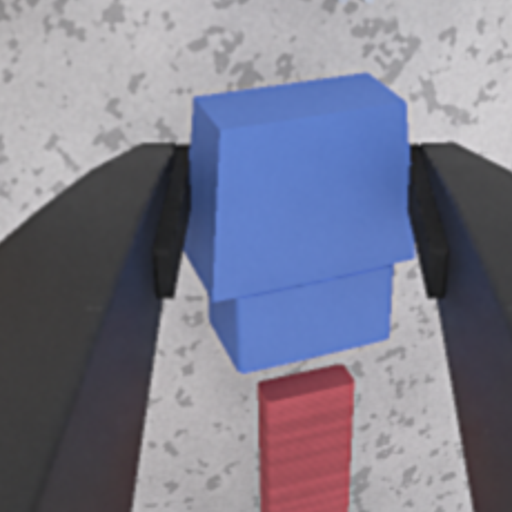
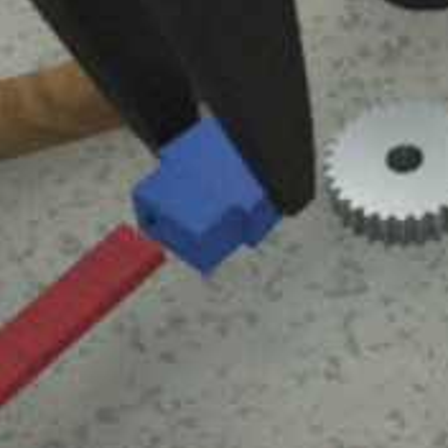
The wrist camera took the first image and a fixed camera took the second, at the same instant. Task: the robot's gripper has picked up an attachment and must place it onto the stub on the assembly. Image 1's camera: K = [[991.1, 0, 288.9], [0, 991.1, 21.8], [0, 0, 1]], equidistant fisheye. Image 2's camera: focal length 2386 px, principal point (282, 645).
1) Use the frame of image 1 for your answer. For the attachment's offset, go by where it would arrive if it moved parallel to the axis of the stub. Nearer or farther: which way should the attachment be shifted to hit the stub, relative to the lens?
Nearer
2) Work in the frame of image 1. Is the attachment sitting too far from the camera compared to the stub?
Yes
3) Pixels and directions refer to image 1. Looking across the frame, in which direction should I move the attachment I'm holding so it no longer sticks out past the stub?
To the right.
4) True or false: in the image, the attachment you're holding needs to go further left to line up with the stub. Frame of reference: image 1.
False
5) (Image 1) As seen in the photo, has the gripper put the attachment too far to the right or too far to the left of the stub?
It has put it too far to the left.
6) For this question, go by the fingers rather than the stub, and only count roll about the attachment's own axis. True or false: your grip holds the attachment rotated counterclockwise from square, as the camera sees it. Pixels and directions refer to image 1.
True
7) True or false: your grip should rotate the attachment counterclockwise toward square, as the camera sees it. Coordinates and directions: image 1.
False
